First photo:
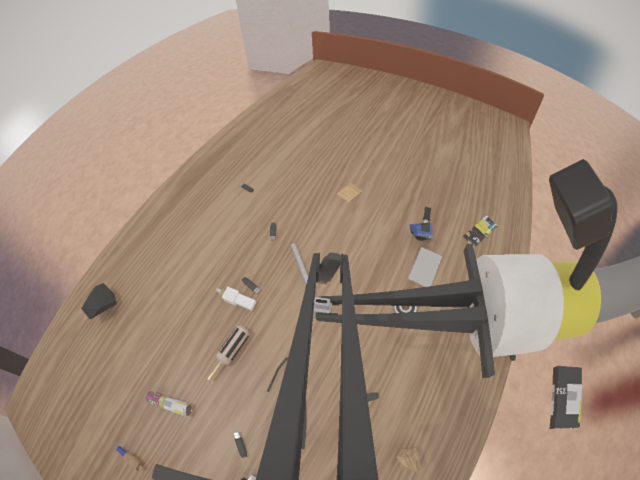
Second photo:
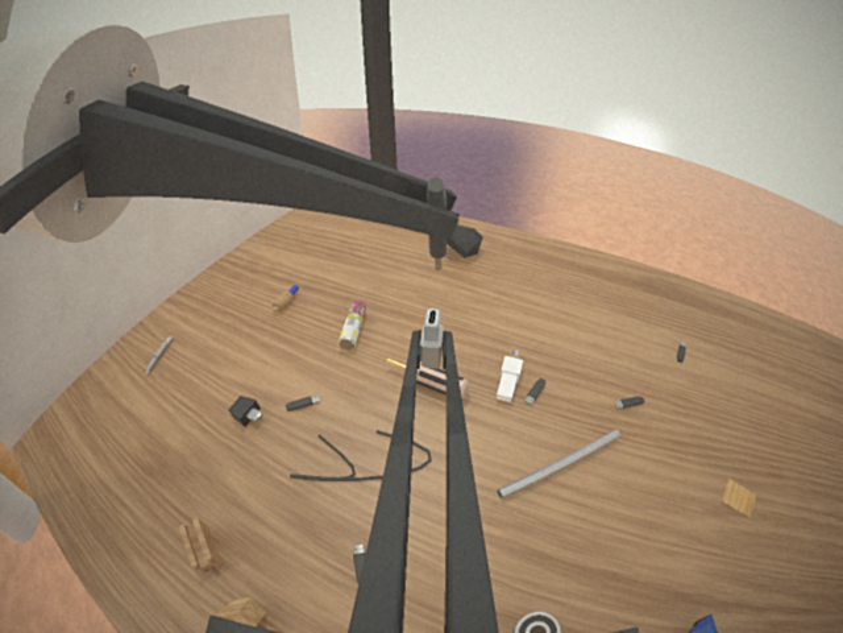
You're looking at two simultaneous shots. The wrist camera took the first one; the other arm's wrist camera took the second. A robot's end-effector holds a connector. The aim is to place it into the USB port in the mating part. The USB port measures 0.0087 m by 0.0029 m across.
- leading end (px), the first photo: (320, 282)
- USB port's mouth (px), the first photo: (321, 301)
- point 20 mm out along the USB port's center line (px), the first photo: (320, 288)
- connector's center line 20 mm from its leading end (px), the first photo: (328, 268)
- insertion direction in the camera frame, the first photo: [0.04, 0.55, 0.83]
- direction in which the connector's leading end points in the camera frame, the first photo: [-0.21, 0.49, 0.84]
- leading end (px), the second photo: (438, 262)
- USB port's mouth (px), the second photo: (432, 317)
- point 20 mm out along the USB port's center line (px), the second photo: (432, 275)
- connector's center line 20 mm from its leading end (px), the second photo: (437, 220)
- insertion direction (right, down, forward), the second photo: [0.01, 0.74, 0.67]
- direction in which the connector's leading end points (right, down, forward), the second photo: [0.05, 0.55, 0.83]
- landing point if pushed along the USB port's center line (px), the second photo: (437, 317)
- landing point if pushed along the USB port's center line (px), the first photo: (322, 298)
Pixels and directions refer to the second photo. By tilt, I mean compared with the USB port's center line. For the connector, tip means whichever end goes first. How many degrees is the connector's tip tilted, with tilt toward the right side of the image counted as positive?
2°
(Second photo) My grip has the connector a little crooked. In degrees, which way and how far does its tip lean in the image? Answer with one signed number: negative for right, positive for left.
-2°
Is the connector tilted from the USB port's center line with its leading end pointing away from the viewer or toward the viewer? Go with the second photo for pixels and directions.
away
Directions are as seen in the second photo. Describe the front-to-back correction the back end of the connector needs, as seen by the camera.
Leaning away from the camera
